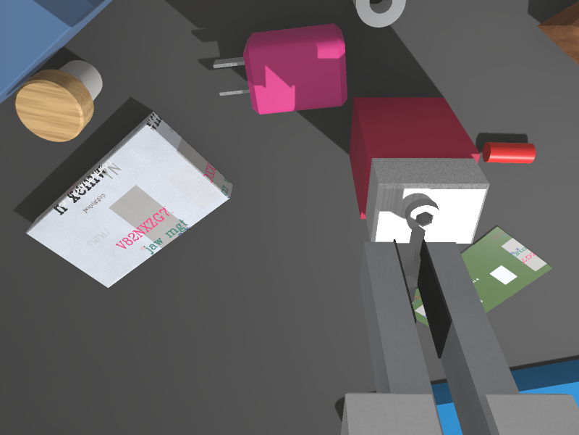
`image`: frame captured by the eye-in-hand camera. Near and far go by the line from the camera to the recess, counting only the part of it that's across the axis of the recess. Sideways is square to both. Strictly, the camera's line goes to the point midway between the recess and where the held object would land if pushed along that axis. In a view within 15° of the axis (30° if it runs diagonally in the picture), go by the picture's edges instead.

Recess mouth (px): [424, 219]
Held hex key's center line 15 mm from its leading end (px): [413, 257]
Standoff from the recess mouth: 1.8 mm
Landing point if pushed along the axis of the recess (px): [417, 228]

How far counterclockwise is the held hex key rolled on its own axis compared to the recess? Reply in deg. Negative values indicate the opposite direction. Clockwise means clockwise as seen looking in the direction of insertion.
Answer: 0

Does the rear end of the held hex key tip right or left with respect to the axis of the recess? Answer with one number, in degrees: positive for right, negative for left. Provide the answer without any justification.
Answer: -16

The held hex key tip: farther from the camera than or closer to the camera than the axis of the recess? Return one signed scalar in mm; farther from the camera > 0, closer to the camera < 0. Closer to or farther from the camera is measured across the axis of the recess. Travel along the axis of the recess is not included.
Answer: 3.3

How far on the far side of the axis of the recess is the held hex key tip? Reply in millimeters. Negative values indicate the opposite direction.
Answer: 3.3

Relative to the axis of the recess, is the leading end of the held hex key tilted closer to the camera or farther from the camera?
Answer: Farther

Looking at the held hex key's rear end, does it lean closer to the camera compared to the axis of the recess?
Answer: Yes
